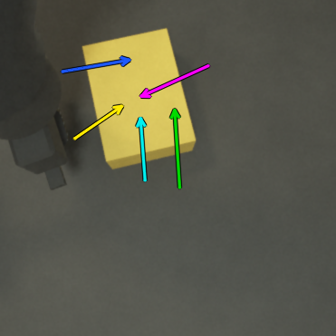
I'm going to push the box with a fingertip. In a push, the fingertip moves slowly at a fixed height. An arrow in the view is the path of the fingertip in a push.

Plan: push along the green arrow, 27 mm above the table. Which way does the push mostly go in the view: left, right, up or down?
up

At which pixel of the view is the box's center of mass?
(139, 100)

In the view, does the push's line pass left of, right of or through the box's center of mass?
Right of it

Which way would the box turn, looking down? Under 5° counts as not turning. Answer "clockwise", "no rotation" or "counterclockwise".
counterclockwise
